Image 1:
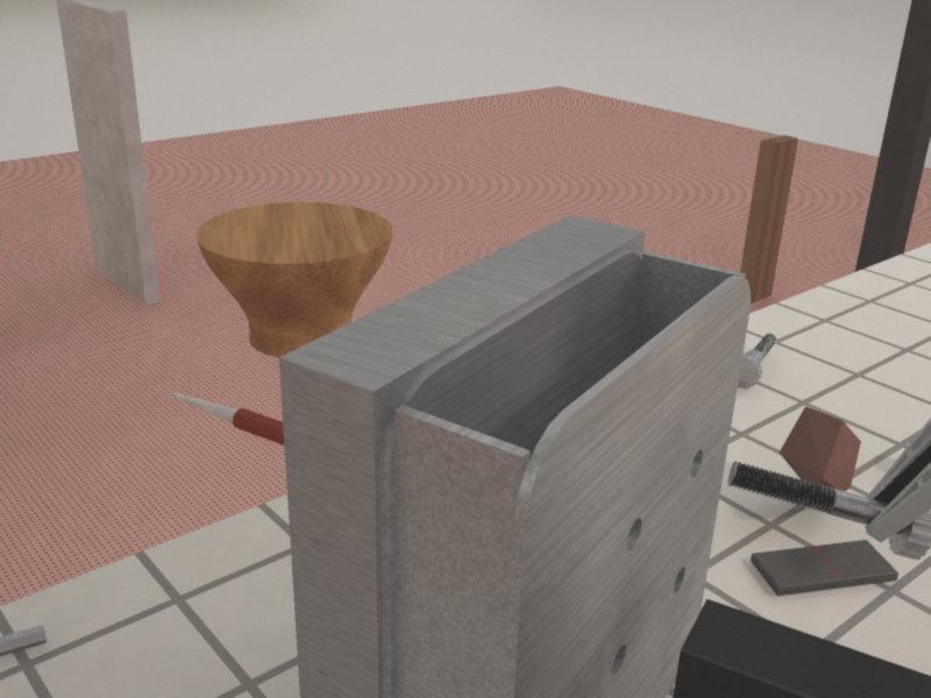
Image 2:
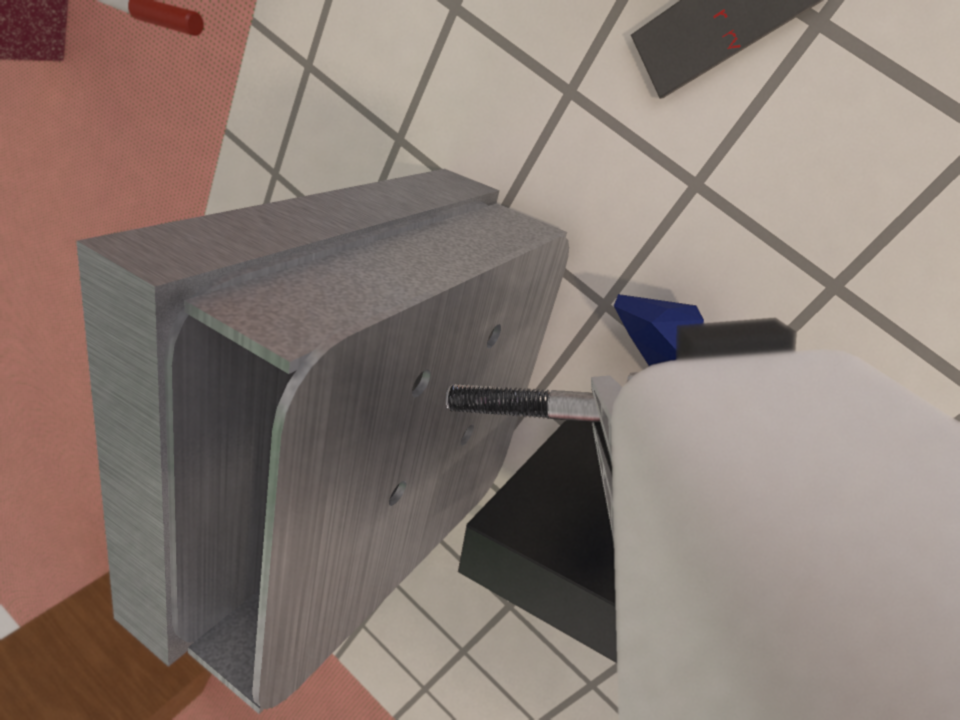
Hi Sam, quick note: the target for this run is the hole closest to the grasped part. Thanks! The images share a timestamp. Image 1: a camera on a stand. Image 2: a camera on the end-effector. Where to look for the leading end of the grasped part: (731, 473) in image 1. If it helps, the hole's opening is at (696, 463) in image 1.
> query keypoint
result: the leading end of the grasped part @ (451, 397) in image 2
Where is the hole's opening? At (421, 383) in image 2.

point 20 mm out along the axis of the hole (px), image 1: (762, 485)
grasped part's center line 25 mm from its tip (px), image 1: (816, 497)
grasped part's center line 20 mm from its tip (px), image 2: (518, 402)
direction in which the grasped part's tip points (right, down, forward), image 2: [-0.93, -0.04, 0.36]
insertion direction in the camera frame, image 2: [-0.84, -0.43, 0.34]
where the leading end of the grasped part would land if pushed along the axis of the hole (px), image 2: (421, 381)
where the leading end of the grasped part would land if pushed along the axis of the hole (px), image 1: (697, 461)
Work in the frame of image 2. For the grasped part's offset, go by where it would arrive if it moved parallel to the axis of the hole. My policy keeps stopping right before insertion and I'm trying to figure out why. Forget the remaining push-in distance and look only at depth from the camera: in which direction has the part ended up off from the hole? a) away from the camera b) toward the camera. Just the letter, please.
b
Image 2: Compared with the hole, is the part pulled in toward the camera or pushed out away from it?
Pulled in
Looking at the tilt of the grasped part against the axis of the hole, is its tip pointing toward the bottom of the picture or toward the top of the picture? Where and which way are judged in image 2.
down
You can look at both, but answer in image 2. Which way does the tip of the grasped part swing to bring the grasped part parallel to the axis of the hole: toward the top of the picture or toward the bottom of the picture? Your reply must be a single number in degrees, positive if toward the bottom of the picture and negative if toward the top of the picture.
-22
